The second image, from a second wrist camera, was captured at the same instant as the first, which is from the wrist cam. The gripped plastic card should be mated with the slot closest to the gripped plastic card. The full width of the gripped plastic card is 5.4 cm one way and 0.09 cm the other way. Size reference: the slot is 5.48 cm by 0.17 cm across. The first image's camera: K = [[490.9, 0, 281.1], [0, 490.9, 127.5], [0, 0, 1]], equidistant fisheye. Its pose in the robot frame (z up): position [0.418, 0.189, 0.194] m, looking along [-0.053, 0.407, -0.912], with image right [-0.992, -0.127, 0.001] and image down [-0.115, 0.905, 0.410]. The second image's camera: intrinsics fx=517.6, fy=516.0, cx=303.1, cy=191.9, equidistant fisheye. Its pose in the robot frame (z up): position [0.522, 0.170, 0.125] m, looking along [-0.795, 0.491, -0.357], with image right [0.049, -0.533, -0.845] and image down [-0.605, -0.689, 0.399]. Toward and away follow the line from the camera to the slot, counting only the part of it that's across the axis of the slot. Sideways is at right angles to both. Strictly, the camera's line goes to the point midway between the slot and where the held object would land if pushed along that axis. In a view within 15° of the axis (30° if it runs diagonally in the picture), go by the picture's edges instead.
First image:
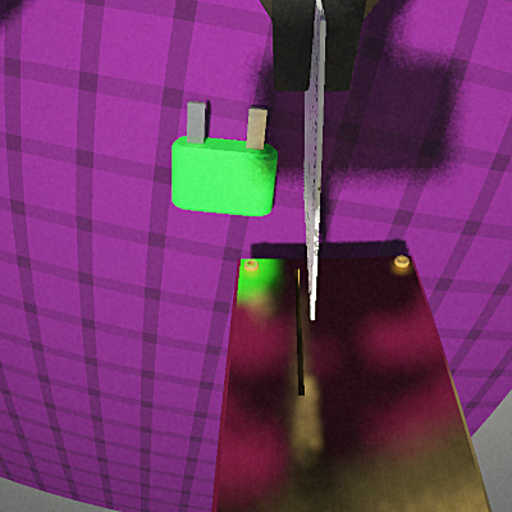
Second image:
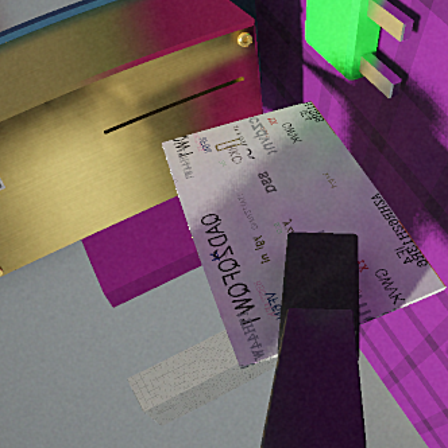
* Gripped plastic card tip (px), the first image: (308, 249)
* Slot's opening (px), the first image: (299, 325)
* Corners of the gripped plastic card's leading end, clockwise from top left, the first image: (304, 195), (306, 195), (313, 316), (310, 316)
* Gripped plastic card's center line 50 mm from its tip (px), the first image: (311, 115)
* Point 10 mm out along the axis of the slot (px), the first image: (299, 302)
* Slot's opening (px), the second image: (175, 103)
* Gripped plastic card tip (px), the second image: (238, 121)
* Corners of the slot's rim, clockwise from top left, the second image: (105, 130), (242, 76), (242, 80), (106, 133)
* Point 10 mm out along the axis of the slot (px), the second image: (186, 117)
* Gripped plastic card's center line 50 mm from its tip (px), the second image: (292, 223)
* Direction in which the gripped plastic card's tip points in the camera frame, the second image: [-0.38, -0.65, 0.65]
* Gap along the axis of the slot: 18.5 mm
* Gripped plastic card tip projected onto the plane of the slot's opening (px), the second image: (215, 96)
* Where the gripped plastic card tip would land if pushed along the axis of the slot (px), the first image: (307, 292)
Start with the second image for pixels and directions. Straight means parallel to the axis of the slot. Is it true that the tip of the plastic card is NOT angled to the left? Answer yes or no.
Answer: yes
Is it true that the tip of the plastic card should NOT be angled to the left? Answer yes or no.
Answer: no
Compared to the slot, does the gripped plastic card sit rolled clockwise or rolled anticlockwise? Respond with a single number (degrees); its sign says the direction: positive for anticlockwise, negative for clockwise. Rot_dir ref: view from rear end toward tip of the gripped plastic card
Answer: 0
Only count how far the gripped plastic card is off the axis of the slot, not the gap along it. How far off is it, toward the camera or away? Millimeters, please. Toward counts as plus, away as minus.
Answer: -8.9 mm
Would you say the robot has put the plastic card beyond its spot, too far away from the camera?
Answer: Yes
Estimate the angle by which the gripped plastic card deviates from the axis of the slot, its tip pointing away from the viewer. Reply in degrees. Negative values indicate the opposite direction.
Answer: 4
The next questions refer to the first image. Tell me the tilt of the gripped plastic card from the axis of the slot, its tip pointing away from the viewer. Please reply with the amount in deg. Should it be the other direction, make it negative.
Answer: 10
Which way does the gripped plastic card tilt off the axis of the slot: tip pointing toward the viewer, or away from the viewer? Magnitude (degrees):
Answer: Away, 10°
